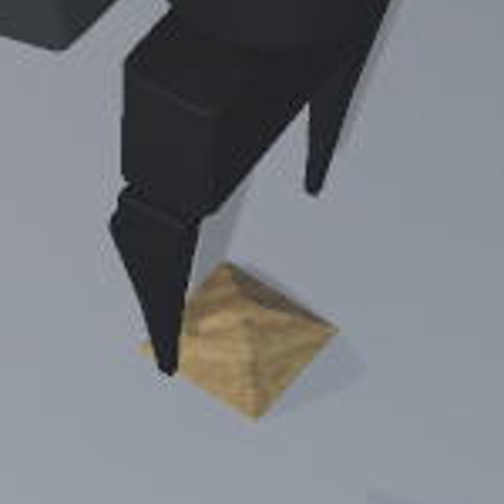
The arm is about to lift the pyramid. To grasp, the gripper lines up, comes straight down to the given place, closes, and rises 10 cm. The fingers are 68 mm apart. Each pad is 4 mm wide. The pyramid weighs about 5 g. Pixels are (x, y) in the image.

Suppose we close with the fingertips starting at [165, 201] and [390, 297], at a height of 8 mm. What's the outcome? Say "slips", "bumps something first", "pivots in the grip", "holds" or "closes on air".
closes on air
